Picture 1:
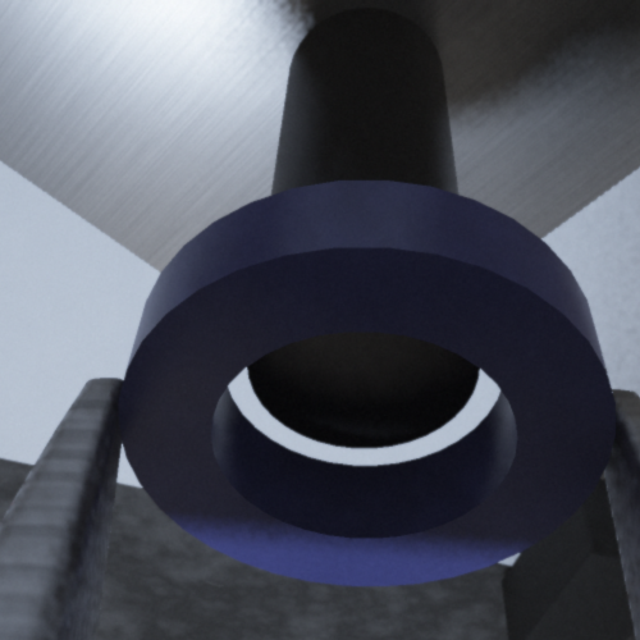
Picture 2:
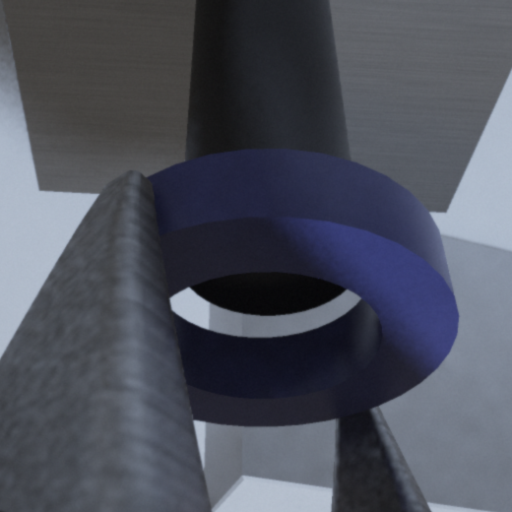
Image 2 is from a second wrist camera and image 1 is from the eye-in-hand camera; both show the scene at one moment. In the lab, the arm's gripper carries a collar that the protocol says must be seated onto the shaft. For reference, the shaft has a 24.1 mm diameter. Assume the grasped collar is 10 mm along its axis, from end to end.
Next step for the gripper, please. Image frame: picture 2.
It's lined up and straight, so guide it straight on.
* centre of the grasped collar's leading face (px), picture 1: (363, 372)
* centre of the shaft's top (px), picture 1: (362, 370)
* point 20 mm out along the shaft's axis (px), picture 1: (360, 527)
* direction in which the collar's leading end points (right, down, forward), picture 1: [0.06, -0.67, 0.74]
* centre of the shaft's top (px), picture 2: (270, 263)
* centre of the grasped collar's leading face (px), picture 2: (261, 278)
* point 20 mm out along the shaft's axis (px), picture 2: (274, 402)
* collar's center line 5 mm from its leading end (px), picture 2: (262, 310)
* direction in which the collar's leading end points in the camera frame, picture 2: [0.02, -0.79, 0.62]
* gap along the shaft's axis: 1.7 mm
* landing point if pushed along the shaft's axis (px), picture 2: (261, 267)
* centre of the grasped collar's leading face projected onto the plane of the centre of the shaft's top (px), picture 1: (363, 361)
